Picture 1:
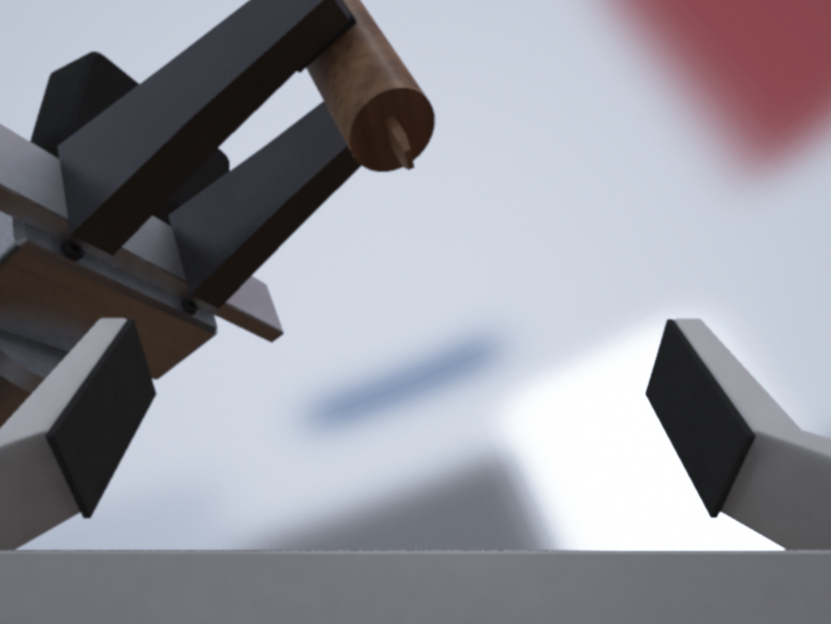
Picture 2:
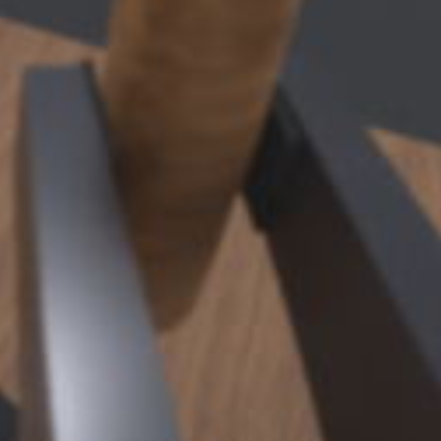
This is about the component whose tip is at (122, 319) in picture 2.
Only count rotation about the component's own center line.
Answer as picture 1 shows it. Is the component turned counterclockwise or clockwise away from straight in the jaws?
clockwise

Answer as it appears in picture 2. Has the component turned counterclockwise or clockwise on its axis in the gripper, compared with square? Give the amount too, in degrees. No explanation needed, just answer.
20° counterclockwise

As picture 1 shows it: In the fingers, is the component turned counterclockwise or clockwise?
clockwise
